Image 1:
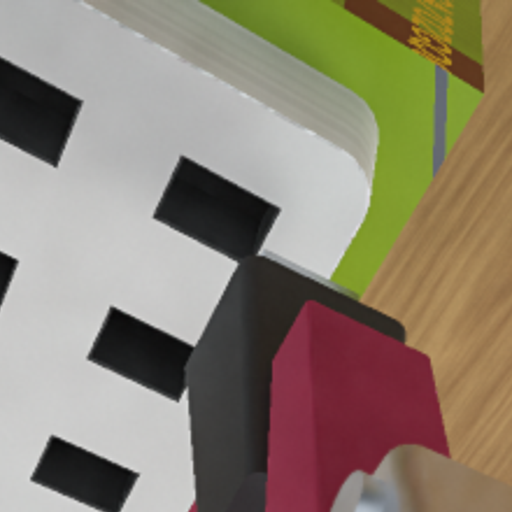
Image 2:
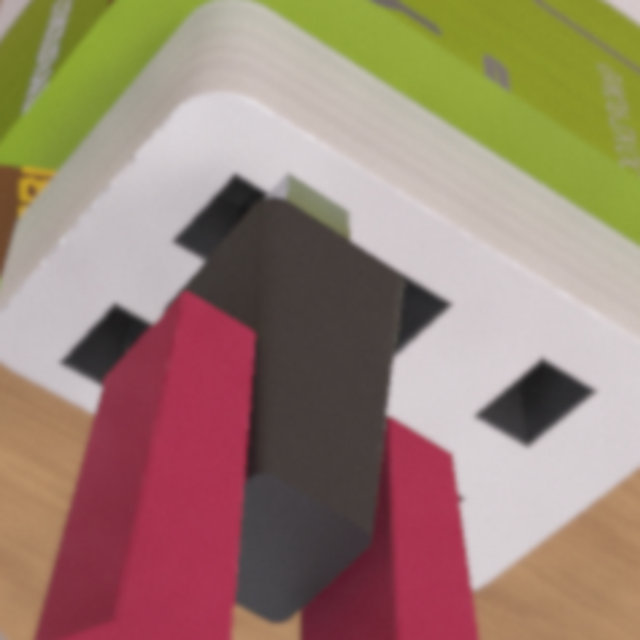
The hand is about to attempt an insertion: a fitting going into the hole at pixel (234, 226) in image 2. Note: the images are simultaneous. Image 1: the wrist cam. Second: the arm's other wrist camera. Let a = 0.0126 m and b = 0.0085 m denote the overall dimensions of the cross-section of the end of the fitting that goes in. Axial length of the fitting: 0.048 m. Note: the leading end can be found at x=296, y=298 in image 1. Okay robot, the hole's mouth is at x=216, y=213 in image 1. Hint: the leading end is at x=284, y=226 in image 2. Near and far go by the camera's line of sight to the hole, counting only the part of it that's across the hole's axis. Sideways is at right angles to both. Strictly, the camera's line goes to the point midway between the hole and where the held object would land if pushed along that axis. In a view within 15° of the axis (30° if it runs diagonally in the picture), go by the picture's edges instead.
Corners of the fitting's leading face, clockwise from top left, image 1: x=266, y=249, x=355, y=292, x=325, y=344, x=237, y=303
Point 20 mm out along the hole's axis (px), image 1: x=189, y=286
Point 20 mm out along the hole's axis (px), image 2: x=222, y=342
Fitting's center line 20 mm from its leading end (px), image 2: x=279, y=340
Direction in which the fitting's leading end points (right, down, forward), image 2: [0.05, -0.47, 0.88]
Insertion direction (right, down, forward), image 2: [0.06, -0.55, 0.83]
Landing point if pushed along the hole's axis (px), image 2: x=288, y=159
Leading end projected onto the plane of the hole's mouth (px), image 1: x=306, y=253

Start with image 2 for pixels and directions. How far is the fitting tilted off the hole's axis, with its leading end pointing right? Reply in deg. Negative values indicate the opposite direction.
0

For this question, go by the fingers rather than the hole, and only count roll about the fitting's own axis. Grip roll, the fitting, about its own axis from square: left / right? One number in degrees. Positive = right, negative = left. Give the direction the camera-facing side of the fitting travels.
0

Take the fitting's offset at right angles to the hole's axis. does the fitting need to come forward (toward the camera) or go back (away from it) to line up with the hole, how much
back, 10.8 mm

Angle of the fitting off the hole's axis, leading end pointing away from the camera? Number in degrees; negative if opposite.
5

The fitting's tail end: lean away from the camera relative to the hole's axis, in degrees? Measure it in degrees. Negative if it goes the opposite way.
-5
